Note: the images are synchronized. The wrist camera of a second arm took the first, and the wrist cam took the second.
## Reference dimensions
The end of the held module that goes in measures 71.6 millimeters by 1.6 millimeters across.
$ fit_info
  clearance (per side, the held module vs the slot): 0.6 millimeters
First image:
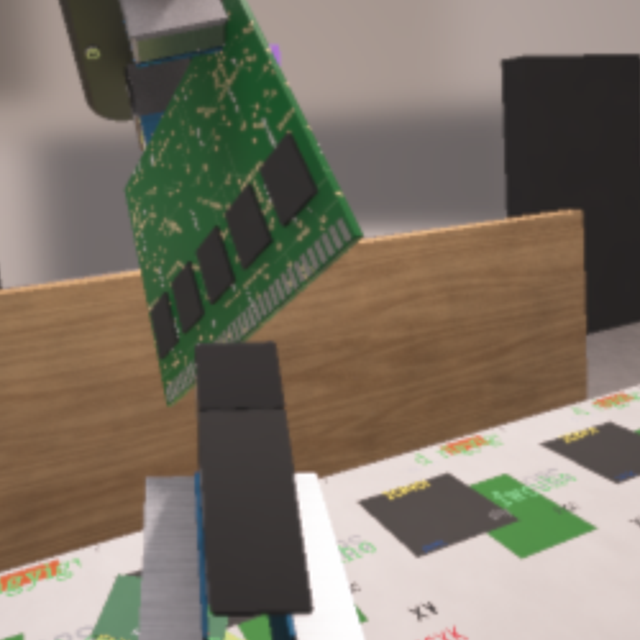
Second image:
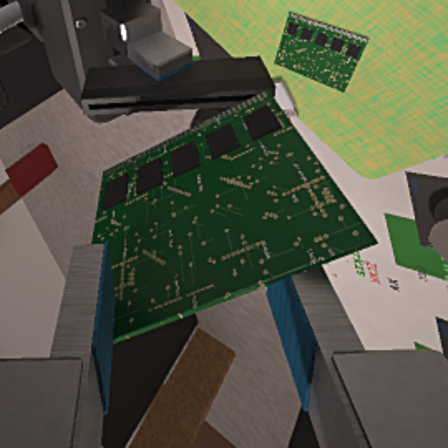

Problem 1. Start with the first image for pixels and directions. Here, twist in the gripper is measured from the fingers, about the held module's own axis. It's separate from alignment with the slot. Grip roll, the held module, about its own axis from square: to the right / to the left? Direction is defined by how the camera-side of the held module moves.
Right
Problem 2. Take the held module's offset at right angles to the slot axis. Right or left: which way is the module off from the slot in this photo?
It's off to the right.
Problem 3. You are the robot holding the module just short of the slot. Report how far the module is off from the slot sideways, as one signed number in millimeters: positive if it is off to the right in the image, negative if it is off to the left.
+4.7 mm
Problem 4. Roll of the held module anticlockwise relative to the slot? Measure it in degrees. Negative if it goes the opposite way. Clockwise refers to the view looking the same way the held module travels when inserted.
25
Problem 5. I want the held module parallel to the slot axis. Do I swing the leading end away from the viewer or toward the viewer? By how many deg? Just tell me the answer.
1° away
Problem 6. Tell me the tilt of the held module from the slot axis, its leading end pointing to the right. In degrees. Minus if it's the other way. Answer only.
10
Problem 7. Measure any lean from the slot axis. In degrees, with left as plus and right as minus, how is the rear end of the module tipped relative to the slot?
+10°
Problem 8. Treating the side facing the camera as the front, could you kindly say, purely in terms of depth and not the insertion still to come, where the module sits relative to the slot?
Behind it
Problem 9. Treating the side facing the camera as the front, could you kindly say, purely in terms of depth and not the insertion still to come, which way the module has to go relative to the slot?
Toward the front
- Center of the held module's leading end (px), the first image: [242, 342]
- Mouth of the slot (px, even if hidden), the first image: [222, 417]
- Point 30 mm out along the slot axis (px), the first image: [210, 258]
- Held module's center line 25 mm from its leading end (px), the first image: [209, 230]
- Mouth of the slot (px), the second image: [176, 102]
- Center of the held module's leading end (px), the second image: [182, 133]
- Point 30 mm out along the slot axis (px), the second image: [181, 159]
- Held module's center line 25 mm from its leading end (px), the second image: [190, 178]
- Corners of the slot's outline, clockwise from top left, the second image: [89, 104], [266, 94], [265, 99], [90, 109]
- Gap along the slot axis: 13.2 mm
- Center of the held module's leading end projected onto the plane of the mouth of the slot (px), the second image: [179, 111]
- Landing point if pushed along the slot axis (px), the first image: [250, 418]
